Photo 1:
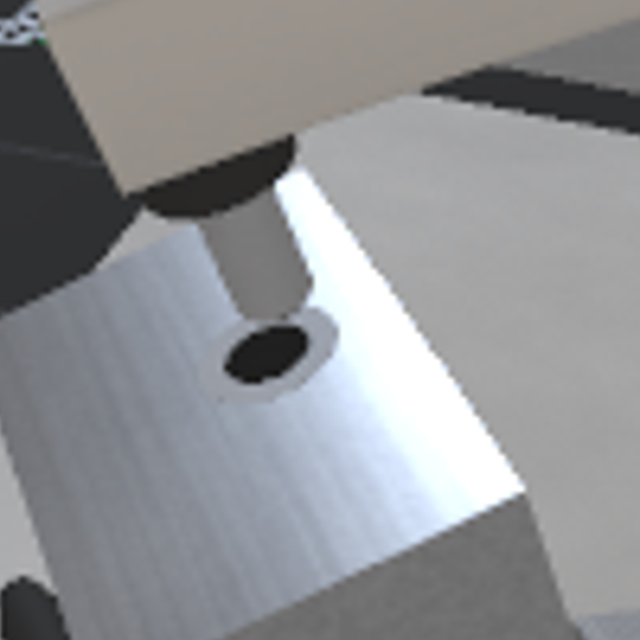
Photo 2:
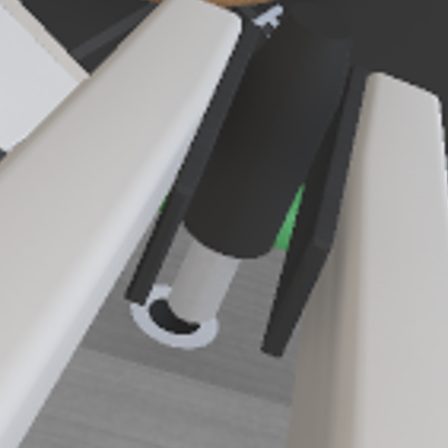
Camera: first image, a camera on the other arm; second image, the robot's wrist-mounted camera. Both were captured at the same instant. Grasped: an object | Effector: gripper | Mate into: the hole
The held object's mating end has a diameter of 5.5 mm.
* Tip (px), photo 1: [278, 304]
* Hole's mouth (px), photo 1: [267, 353]
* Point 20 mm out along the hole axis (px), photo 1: [153, 105]
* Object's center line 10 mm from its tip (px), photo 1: [224, 181]
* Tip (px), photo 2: [189, 311]
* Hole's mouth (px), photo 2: [174, 316]
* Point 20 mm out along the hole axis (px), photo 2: [243, 162]
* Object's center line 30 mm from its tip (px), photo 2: [297, 74]
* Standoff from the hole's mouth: 2.5 mm
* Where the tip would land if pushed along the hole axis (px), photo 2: [180, 330]
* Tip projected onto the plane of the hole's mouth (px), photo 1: [291, 333]
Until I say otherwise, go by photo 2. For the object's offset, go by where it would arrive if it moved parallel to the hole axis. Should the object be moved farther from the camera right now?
Yes
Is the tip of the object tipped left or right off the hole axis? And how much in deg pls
0°
